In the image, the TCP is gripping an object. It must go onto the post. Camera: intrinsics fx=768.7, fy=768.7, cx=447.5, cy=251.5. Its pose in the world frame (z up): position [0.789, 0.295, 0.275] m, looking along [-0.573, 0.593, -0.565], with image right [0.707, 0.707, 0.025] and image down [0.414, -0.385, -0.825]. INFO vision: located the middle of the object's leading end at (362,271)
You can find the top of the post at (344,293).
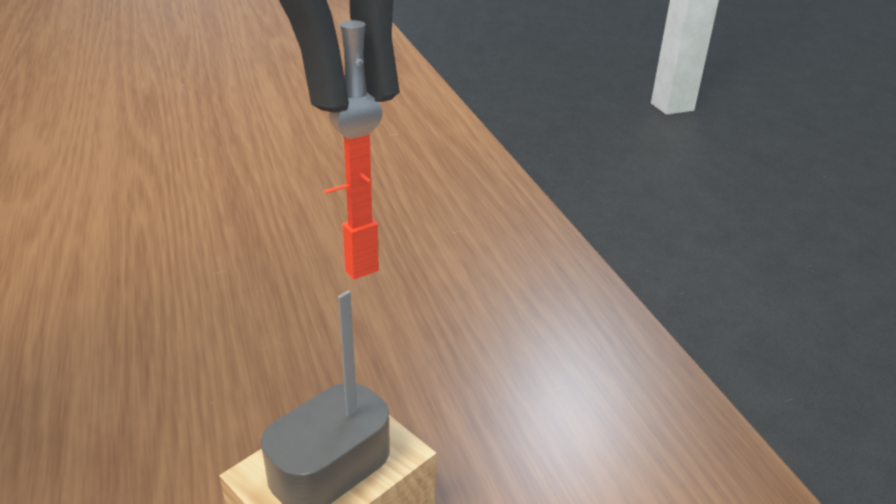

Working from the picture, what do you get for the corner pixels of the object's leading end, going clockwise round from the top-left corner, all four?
(344,271), (370,262), (379,271), (353,280)
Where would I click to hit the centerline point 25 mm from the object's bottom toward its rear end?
(359,209)
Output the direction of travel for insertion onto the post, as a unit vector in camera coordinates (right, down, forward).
[-0.02, 0.82, 0.57]
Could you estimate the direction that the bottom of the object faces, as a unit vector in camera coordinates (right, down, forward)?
[-0.03, 0.83, 0.56]
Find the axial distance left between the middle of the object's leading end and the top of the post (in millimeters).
6.0
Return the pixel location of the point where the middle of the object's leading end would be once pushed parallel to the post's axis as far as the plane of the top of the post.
(362,285)
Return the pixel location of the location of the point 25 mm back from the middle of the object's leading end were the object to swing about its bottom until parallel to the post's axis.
(359,209)
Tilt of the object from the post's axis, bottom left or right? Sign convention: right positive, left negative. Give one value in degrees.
0
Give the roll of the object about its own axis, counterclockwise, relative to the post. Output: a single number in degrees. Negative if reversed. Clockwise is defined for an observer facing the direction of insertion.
-10
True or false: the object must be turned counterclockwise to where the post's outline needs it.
True
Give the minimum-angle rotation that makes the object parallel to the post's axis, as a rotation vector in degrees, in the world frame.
[1, 0, 0]
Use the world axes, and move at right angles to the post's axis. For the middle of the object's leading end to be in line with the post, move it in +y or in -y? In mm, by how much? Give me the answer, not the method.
7.7 mm -y
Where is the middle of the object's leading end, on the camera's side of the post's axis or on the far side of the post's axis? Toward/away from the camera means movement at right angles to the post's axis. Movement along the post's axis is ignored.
Far side
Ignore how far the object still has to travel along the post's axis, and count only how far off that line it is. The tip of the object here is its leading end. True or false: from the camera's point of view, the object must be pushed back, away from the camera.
False
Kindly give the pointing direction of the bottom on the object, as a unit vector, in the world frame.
[0.00, -0.01, -1.00]
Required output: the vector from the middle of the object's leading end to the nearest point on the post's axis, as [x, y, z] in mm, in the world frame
[-0.7, -7.7, 0.0]
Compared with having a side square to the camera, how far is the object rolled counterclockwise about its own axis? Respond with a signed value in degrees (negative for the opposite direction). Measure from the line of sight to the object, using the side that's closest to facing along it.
28
